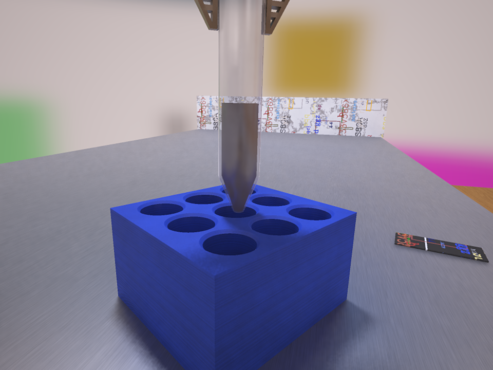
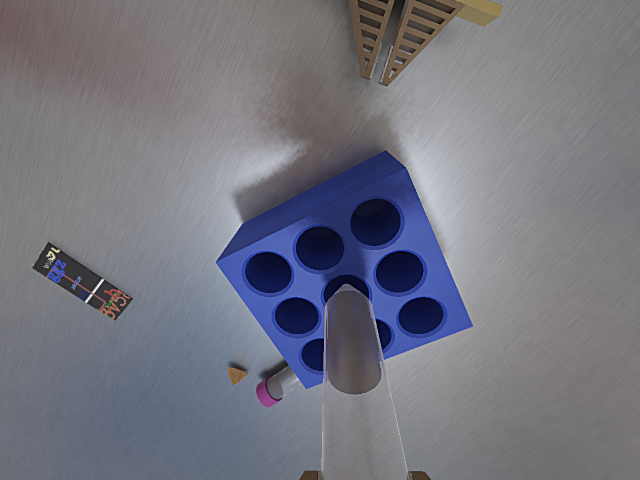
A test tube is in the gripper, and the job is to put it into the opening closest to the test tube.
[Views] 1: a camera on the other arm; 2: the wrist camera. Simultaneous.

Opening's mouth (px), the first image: [235, 209]
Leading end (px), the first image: [238, 211]
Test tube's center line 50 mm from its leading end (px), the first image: [239, 140]
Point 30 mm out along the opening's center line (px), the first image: [236, 169]
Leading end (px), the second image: [346, 288]
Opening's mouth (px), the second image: [346, 296]
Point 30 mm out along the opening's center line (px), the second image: [349, 324]
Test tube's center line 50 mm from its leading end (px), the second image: [351, 339]
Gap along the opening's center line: 1.1 mm
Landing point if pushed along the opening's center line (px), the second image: [346, 287]
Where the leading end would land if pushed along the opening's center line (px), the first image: [238, 212]

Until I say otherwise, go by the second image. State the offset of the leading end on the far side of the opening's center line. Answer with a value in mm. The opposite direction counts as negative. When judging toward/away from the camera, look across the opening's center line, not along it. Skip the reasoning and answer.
-7.1

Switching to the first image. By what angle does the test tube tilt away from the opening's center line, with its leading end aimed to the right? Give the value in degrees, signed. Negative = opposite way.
0

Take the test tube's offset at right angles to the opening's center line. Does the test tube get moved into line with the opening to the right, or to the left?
left

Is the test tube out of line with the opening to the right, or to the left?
right
